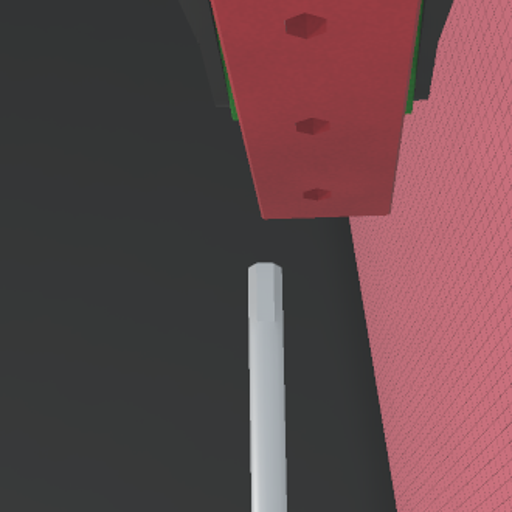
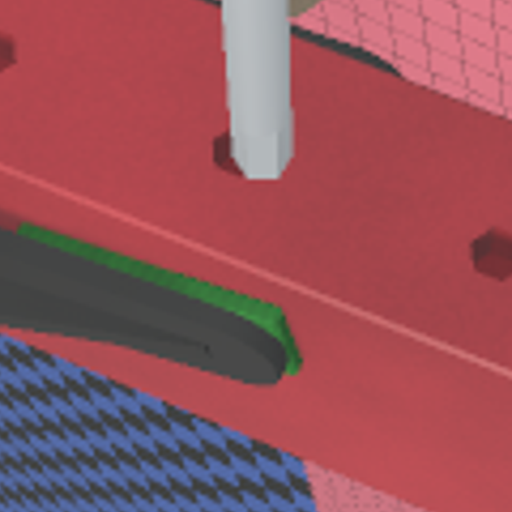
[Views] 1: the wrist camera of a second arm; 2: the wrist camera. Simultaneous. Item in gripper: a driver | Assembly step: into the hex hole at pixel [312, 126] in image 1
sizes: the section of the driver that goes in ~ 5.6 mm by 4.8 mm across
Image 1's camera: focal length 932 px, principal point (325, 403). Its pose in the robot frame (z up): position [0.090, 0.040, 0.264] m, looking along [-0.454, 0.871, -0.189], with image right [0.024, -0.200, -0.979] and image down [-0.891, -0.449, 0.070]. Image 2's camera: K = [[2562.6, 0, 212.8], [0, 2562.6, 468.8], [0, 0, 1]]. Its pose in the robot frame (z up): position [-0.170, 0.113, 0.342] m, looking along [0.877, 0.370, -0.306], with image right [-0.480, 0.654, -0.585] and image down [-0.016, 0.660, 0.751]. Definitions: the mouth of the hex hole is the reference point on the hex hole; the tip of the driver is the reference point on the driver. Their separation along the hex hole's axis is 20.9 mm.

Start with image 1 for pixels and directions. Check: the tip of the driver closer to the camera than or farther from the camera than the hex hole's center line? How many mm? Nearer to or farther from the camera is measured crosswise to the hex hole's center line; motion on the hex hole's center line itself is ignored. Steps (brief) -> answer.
Image 1: tip at (264, 266), hex hole at (312, 126)
Image 2: tip at (262, 157), hex hole at (239, 150)
Let g be the gap along the axis, d the offset away from image 1's camera, and s the offset to the right in image 1
s ≈ -8.3 mm
In image 1 it looks 21.9 mm out along the axis: 0.9 g + 0.43 d + 0.01 s = 21.9
In image 2 it looks 2.2 mm across the axis (right is positive): 0.86 d + 0.51 s = 2.2
Solving: g = 20.9 mm, d = 7.5 mm
=> Farther, 7.5 mm
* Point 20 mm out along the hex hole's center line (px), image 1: (316, 245)
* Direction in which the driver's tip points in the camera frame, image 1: [-0.03, -0.99, 0.16]
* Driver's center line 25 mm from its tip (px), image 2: (256, 29)
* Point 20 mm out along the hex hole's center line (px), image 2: (233, 59)
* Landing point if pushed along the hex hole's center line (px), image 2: (267, 246)
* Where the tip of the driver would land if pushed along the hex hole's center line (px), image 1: (262, 147)

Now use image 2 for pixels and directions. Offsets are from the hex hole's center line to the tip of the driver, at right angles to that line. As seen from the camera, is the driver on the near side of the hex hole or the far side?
near

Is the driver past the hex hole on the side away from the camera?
No
